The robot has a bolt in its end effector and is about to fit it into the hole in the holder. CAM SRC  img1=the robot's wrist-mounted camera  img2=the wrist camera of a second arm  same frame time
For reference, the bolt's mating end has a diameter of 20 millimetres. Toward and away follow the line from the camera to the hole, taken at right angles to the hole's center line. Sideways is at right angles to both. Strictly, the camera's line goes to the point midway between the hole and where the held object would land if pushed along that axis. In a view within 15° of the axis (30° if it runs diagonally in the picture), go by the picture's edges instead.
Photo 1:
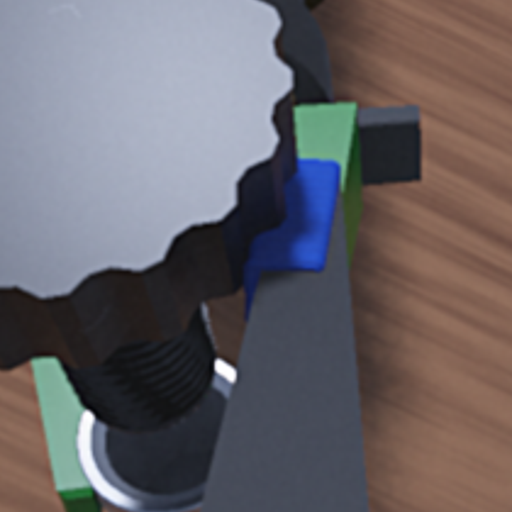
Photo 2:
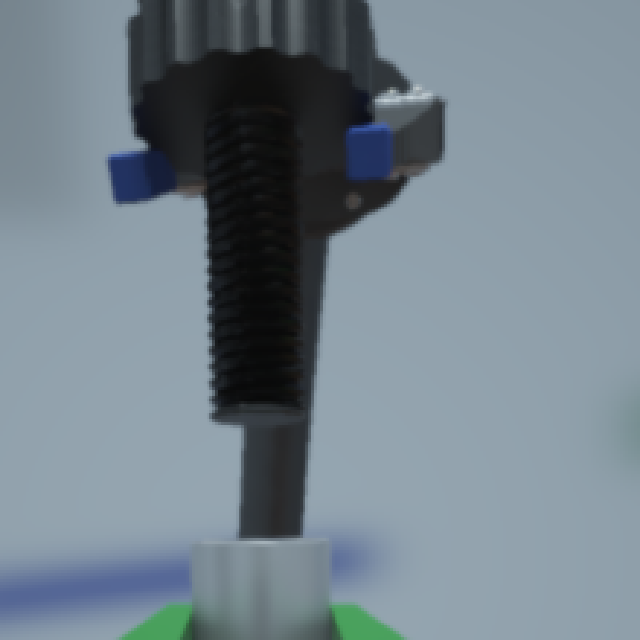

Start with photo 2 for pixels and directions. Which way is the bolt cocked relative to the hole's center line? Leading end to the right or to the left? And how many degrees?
0 degrees
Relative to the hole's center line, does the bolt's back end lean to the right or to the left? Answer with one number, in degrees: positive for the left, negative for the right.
0
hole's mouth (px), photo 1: [169, 429]
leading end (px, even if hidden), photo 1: [147, 372]
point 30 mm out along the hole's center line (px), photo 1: [141, 356]
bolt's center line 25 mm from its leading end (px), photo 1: [118, 297]
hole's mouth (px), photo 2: [260, 539]
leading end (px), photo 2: [257, 420]
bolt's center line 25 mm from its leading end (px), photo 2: [255, 293]
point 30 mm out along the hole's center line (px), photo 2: [257, 390]
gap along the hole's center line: 24 mm
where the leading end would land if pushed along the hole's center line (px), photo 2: [260, 539]
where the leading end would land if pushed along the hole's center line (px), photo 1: [169, 429]
